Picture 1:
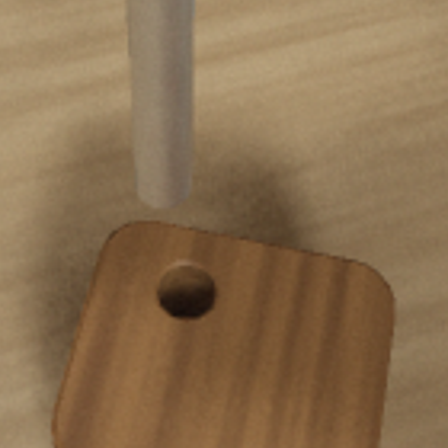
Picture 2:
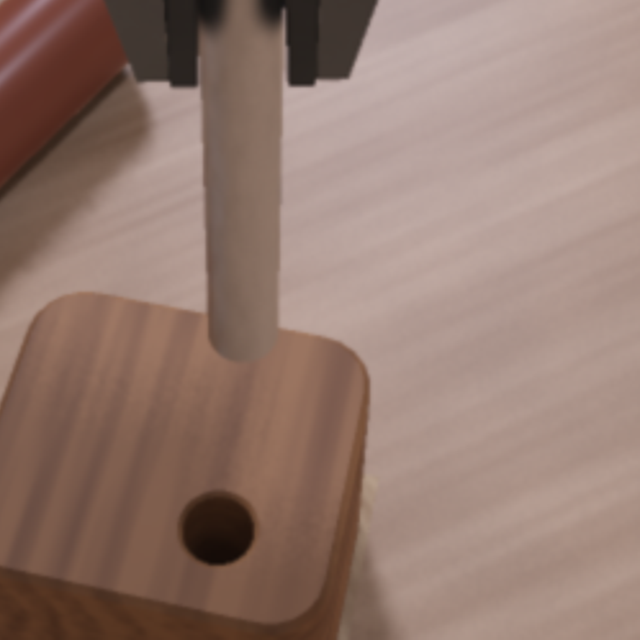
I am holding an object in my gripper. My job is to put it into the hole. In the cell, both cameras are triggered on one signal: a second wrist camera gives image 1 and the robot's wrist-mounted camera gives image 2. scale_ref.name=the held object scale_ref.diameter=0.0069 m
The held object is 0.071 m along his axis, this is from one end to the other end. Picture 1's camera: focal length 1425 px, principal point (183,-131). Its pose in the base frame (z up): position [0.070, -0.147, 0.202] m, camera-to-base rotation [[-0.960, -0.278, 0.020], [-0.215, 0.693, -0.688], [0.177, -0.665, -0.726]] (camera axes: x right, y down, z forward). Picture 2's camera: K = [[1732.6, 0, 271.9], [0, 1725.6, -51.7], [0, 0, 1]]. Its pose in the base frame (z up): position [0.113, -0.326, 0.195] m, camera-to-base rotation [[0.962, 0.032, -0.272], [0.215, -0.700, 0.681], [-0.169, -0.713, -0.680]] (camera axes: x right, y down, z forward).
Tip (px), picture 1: (163,184)
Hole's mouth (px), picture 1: (186,290)
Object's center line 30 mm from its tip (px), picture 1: (161,37)
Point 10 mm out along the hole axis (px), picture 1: (187,252)
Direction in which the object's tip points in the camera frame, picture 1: [0.00, 0.67, 0.74]
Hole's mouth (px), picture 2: (218,528)
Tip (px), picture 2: (243,334)
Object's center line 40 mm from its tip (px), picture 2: (241,56)
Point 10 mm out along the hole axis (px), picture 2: (216,486)
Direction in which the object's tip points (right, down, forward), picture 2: [-0.01, 0.73, 0.69]
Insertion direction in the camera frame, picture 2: [0.00, 0.70, 0.72]
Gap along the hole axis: 33.3 mm
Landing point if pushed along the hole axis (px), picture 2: (245,493)
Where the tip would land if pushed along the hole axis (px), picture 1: (165,318)
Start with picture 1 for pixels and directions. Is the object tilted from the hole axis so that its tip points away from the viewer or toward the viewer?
Away
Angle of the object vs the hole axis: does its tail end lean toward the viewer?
Yes
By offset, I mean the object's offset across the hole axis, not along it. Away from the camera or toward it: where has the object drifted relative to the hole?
Toward it
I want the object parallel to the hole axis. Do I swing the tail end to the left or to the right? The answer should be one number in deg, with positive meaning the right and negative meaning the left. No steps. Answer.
0
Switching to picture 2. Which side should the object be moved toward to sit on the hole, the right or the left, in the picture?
left
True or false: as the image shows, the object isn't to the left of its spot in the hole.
True
